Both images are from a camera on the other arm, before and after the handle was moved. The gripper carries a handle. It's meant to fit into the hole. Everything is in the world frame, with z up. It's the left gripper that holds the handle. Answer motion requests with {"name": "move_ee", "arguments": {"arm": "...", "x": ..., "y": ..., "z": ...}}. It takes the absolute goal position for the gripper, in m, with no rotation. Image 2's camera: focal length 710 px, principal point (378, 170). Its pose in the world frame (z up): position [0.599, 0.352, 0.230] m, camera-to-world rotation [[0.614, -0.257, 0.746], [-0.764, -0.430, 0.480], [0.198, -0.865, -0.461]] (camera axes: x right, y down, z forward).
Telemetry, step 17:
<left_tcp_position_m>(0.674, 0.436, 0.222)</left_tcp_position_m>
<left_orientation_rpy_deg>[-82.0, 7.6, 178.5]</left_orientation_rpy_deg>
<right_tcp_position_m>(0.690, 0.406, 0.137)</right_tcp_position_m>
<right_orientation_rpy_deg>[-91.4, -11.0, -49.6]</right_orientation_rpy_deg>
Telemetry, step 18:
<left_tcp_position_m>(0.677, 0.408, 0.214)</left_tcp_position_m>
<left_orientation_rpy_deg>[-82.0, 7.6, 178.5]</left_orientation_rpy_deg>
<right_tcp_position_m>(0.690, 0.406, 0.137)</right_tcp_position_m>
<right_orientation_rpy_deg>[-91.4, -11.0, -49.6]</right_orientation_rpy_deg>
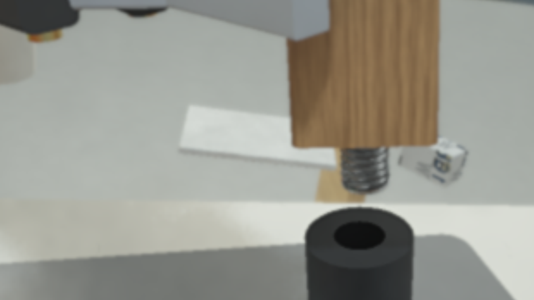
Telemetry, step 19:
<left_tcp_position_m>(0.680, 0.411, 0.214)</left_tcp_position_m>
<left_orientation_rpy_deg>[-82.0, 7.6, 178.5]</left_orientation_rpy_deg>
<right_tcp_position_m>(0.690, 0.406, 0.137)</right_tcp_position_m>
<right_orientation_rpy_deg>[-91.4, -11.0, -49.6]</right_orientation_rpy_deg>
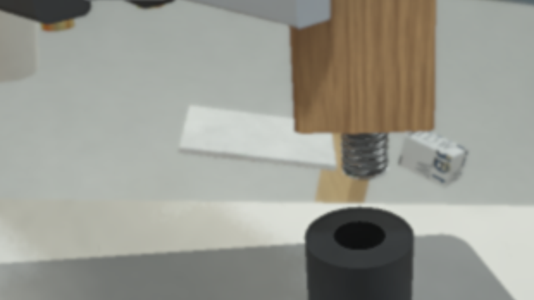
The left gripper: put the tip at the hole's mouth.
{"name": "move_ee", "arguments": {"arm": "left", "x": 0.680, "y": 0.409, "z": 0.202}}
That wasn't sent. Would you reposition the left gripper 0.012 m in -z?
{"name": "move_ee", "arguments": {"arm": "left", "x": 0.680, "y": 0.411, "z": 0.202}}
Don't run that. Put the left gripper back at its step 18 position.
{"name": "move_ee", "arguments": {"arm": "left", "x": 0.677, "y": 0.408, "z": 0.214}}
